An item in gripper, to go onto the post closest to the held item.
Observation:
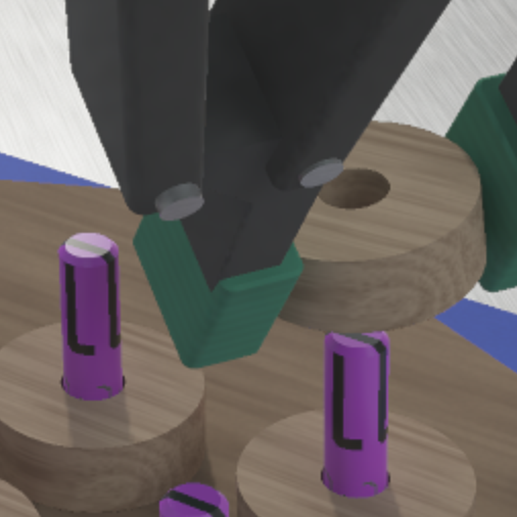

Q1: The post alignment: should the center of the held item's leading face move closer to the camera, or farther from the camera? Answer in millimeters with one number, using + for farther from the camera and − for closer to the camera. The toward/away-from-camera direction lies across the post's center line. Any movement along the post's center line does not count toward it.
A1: 0.6

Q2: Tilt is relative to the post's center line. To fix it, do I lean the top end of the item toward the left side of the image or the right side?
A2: Right side

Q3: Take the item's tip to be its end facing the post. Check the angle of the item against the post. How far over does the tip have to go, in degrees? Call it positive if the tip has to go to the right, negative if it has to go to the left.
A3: -6°

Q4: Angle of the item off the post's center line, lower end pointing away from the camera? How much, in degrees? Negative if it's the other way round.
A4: 3

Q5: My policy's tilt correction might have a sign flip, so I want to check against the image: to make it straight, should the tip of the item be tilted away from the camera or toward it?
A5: The tip should be tilted toward the camera.
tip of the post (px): [356, 333]
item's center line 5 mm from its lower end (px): [357, 224]
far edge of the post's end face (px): [357, 319]
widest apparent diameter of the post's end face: 50 px
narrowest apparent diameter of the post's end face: 27 px
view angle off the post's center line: 56 degrees
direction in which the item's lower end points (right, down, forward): [0.18, 0.88, 0.44]
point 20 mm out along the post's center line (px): [358, 185]
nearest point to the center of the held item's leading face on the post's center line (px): [357, 257]
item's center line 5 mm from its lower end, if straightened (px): [361, 223]
